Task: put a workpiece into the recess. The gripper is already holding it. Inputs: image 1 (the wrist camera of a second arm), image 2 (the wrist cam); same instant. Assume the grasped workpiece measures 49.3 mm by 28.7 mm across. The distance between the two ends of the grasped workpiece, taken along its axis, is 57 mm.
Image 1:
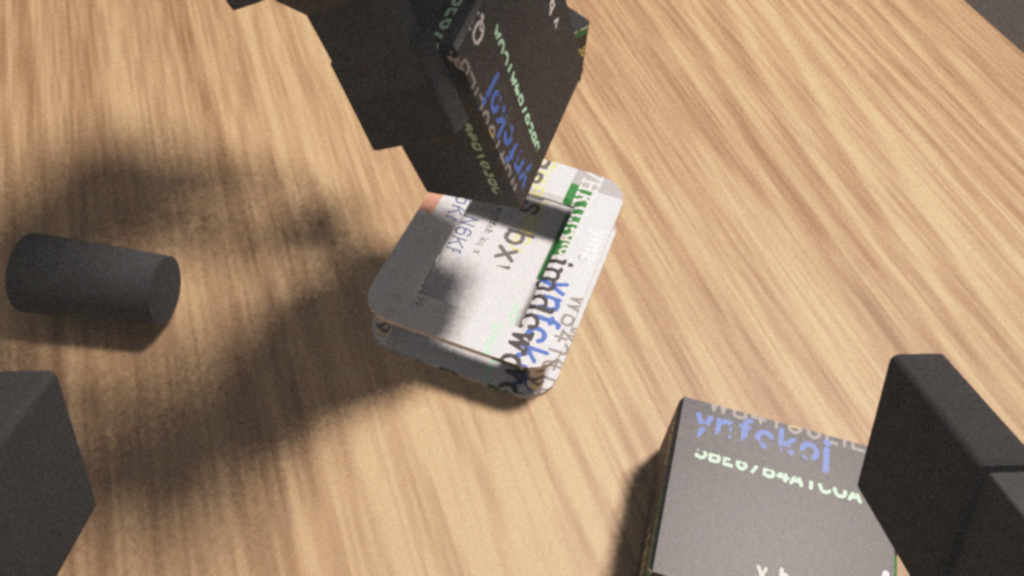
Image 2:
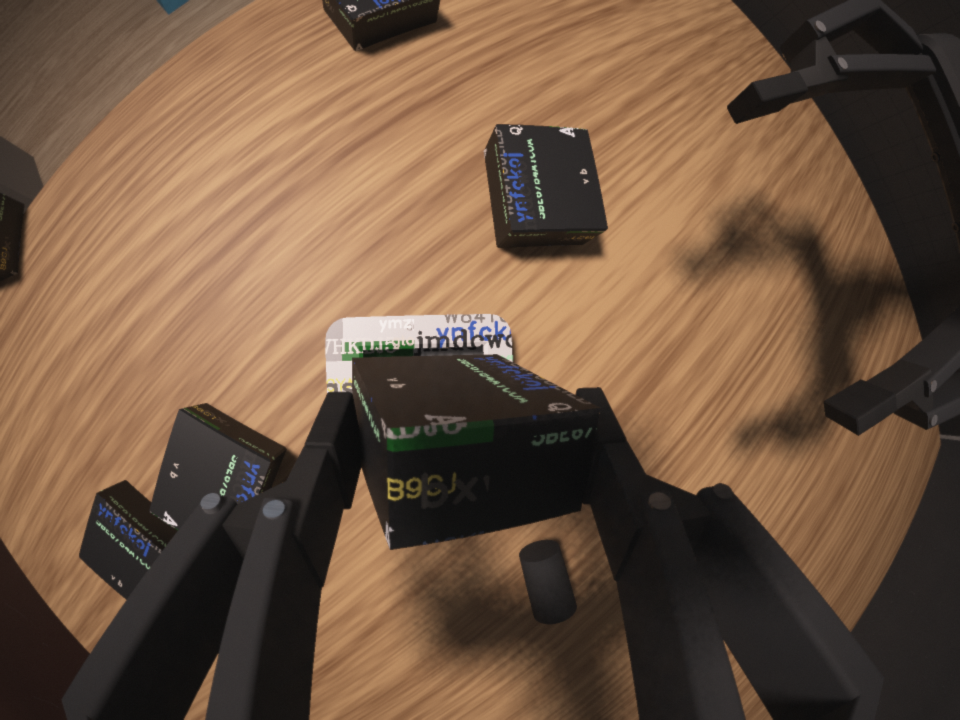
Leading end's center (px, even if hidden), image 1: x=507, y=132
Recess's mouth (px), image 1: x=500, y=245
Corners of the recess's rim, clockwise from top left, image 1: x=482, y=176, x=575, y=204, x=519, y=325, x=417, y=291
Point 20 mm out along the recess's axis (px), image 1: x=503, y=202
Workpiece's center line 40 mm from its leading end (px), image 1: x=465, y=22
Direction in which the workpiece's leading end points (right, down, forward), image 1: [0.25, 0.51, 0.82]
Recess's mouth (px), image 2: x=425, y=385
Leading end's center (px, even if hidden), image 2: x=425, y=397
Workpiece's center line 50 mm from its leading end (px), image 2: x=488, y=466
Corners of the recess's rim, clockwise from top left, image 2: x=362, y=349, x=483, y=346, x=486, y=419, x=366, y=425
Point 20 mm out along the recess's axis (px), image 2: x=428, y=388
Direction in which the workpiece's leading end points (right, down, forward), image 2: [-0.40, -0.23, 0.89]
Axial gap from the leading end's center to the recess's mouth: 45.1 mm
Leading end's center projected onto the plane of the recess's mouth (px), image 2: x=418, y=388
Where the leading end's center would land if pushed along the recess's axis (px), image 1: x=500, y=238

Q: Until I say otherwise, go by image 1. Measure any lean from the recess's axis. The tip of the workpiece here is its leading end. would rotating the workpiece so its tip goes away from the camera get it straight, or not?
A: no

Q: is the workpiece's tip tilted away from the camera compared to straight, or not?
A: yes

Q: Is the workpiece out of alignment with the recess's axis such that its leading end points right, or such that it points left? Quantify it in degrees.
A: Right, 18 deg

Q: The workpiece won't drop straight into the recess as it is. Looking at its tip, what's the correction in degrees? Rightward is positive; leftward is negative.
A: -18°

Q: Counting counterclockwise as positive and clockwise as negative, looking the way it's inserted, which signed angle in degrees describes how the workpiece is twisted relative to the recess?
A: -2°

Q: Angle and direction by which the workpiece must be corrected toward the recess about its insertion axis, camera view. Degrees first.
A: 2° counterclockwise

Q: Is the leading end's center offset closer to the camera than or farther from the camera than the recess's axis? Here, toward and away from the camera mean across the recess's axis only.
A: Farther

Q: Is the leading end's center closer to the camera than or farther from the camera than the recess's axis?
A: Farther
